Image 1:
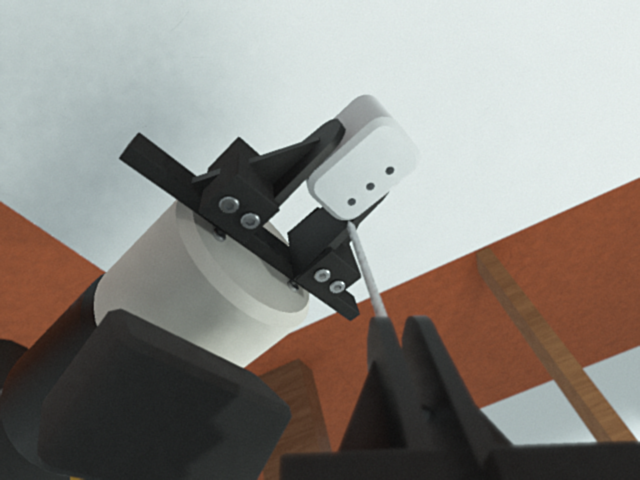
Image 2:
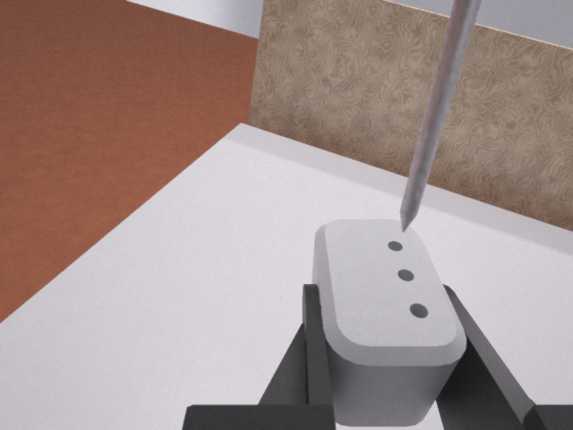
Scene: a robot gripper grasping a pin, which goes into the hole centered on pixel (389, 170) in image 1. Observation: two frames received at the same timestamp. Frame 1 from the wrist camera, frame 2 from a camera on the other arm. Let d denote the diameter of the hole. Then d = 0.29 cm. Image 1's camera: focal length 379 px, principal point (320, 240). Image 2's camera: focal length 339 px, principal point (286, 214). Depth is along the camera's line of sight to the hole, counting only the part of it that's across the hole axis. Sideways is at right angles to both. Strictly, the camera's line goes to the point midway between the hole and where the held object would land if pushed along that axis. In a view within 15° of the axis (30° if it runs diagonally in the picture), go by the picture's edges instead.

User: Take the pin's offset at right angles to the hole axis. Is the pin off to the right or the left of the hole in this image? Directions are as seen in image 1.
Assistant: The left
